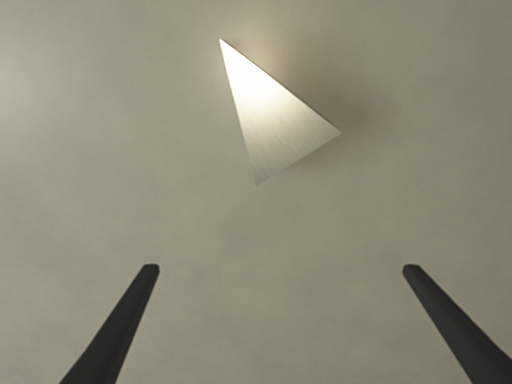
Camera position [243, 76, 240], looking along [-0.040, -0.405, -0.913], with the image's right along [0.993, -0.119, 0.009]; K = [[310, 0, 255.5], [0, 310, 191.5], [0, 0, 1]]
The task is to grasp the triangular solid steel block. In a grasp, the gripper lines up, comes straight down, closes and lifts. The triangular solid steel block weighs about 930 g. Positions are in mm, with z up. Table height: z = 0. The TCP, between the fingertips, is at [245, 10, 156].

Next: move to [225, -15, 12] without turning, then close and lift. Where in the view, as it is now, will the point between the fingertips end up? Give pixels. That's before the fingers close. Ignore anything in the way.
[243, 181]

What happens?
The fingers miss it, and close on air.

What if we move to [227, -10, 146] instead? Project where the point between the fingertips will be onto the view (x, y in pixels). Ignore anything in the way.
[238, 297]

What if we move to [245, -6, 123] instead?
[278, 251]

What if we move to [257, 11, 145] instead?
[313, 243]

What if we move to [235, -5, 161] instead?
[258, 316]
